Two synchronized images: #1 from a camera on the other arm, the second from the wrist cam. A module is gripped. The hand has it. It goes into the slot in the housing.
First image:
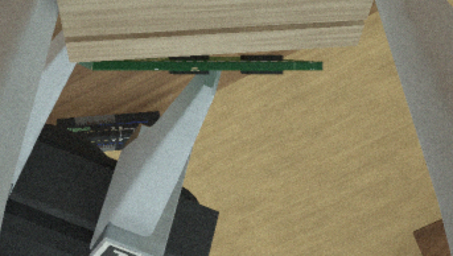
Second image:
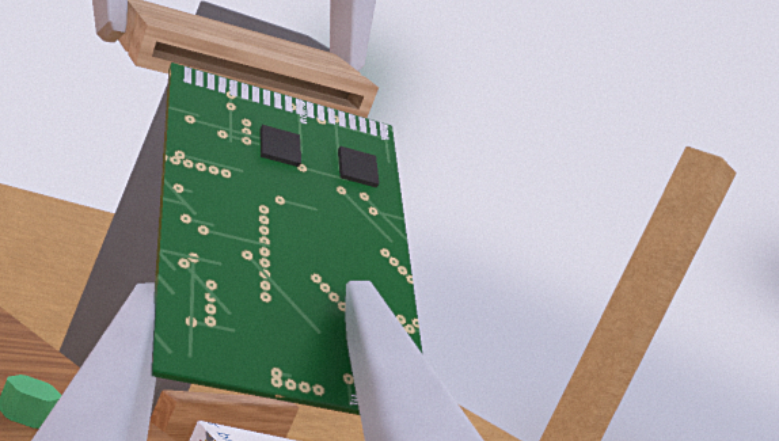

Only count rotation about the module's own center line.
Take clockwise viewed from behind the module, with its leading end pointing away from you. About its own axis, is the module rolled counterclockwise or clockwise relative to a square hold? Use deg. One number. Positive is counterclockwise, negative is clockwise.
-22
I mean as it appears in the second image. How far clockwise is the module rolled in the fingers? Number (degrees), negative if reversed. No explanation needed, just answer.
22
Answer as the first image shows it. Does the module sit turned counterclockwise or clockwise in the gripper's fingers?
Counterclockwise
